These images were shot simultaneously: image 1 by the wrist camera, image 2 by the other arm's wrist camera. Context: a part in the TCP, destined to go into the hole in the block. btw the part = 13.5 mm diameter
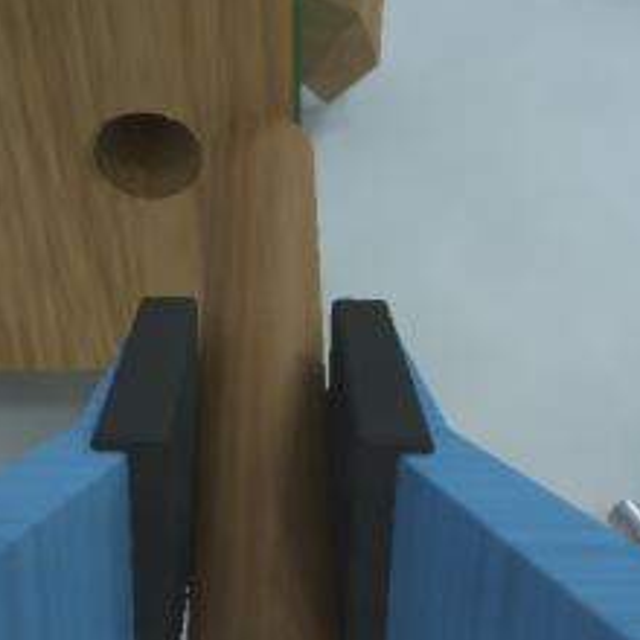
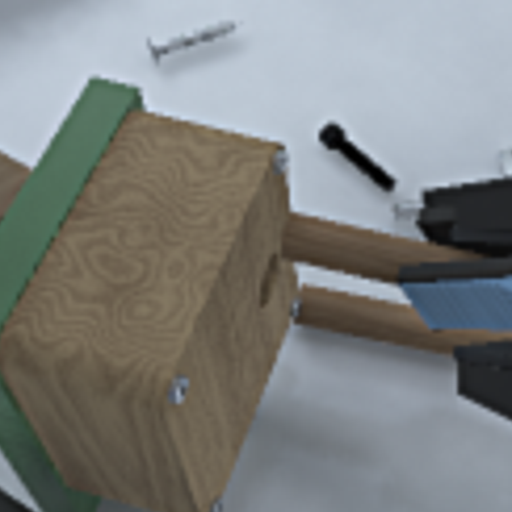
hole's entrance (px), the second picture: (269, 279)

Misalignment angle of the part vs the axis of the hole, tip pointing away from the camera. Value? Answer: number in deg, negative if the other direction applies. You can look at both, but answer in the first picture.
1
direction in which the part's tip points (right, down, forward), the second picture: [-0.97, -0.22, 0.12]
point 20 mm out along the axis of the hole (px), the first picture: (134, 272)
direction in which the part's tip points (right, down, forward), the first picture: [-0.01, -0.78, 0.63]
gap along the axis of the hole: 0.3 mm
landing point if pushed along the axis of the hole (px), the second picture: (287, 235)
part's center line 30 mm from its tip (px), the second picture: (393, 259)

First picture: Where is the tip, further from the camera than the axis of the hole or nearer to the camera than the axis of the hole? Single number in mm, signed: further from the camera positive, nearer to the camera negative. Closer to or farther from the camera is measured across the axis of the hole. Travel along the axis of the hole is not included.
-2.5

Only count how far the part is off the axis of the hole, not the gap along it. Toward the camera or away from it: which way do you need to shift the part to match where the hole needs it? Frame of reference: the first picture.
Away
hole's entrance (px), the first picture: (147, 162)
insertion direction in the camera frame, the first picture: [0.00, -0.78, 0.62]
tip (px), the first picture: (261, 157)
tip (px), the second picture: (288, 235)
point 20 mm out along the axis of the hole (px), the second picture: (341, 297)

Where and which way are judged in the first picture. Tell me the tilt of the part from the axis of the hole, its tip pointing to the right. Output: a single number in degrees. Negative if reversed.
-1

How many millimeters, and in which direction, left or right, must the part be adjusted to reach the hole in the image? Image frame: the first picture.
14.4 mm, left

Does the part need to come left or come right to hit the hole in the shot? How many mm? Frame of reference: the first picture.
Left, 14.4 mm

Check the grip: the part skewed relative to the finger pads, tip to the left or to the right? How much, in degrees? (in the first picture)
left, 1°
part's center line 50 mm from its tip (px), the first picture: (262, 480)
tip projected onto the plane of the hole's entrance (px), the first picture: (261, 156)
